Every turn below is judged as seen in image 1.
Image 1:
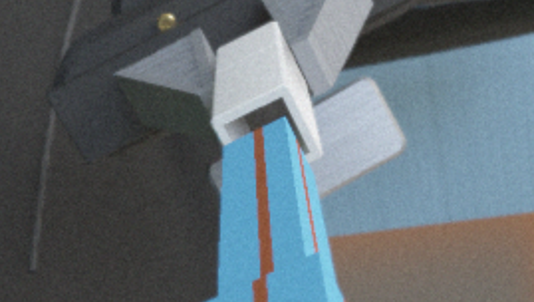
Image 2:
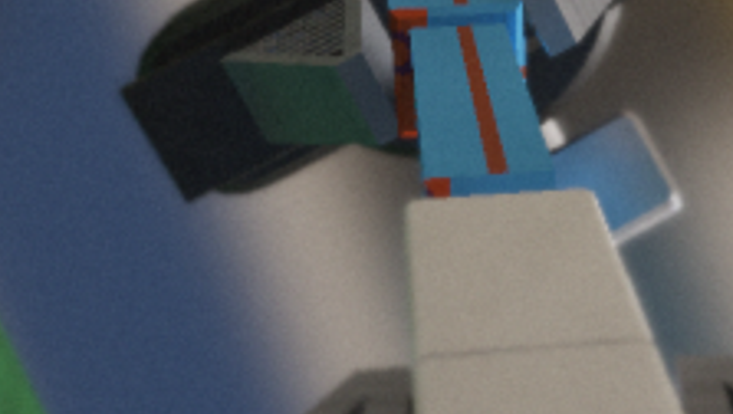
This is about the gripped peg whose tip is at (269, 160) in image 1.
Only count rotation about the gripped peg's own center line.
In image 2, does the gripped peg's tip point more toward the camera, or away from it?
Toward
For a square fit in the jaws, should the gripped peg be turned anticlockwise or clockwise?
Clockwise
